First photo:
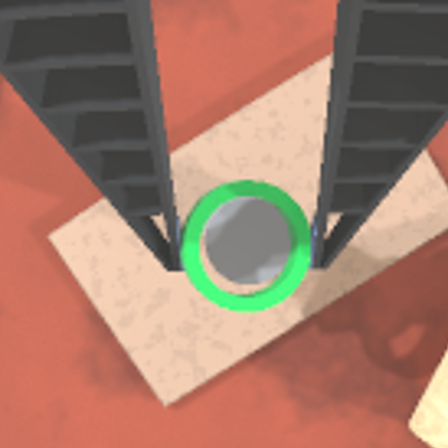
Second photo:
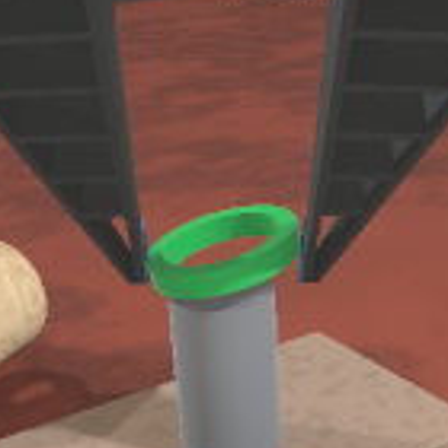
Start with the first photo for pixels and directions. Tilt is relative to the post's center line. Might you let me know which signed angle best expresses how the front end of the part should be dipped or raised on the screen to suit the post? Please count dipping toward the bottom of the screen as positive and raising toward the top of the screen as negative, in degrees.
-2°

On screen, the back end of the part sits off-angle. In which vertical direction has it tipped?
Up

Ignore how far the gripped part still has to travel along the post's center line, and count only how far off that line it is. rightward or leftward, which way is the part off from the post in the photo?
leftward

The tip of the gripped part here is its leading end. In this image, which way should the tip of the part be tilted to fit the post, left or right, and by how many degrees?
Right, 12 degrees

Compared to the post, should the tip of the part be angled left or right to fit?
Right.
